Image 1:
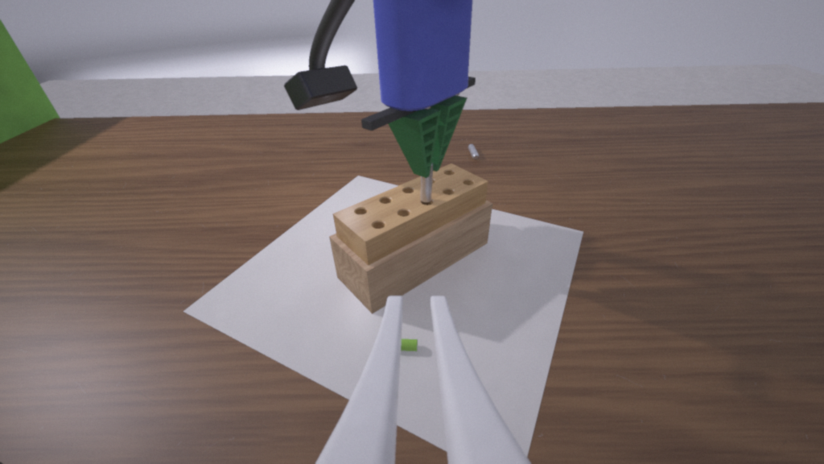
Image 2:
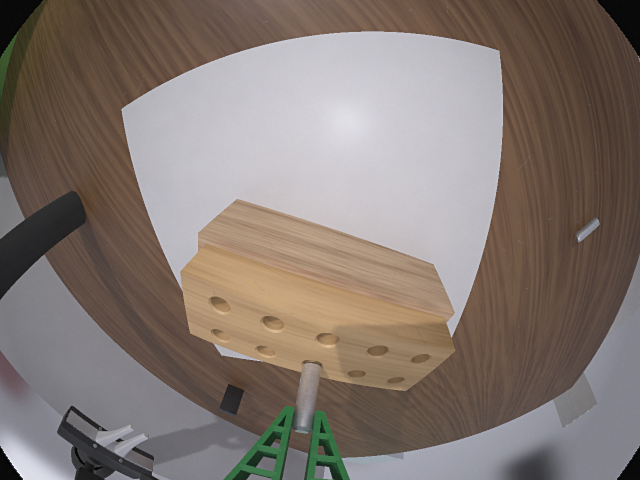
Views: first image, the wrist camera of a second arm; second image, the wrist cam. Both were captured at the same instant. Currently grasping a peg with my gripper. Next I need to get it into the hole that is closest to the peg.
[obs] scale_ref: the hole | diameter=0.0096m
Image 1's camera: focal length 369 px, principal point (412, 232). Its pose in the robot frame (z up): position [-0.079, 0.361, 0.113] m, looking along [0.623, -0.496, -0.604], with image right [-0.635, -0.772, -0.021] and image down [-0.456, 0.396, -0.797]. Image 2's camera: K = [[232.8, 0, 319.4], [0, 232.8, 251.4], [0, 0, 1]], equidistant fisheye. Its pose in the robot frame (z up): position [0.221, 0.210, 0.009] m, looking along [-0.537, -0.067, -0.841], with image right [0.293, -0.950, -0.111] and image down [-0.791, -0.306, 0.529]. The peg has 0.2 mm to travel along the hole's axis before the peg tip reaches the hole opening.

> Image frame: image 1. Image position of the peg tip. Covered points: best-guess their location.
(425, 200)
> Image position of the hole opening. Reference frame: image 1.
(427, 201)
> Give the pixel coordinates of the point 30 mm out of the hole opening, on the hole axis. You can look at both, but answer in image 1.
(427, 169)
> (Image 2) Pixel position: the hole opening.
(312, 365)
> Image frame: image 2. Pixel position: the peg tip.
(312, 364)
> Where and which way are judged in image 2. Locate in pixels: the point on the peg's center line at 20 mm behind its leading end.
(306, 400)
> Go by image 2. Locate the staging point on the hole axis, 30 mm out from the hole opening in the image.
(303, 419)
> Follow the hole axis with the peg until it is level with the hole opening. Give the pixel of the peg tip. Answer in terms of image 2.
(312, 364)
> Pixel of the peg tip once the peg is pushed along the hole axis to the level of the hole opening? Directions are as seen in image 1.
(425, 201)
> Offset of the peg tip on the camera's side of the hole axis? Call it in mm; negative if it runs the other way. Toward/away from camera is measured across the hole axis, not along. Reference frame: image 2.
1
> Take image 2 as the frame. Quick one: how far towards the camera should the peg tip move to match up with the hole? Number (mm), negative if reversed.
-1
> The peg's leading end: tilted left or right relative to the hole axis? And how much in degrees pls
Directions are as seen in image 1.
2° left
